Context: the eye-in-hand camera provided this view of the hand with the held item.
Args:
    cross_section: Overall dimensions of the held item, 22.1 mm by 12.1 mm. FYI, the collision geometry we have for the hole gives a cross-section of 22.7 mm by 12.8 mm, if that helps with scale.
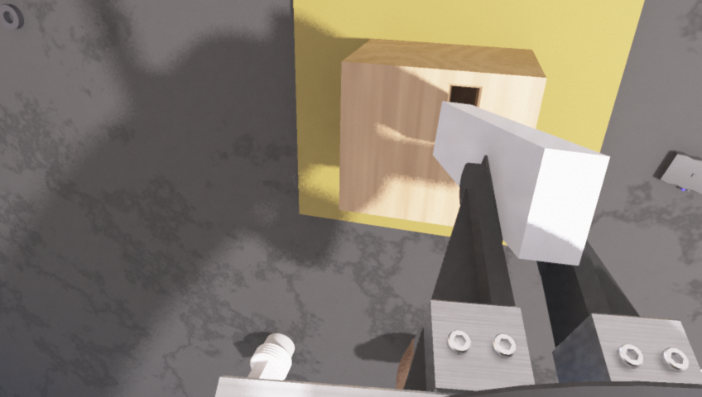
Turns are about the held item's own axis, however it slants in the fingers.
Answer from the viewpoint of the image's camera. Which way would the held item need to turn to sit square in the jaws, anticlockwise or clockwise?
anticlockwise
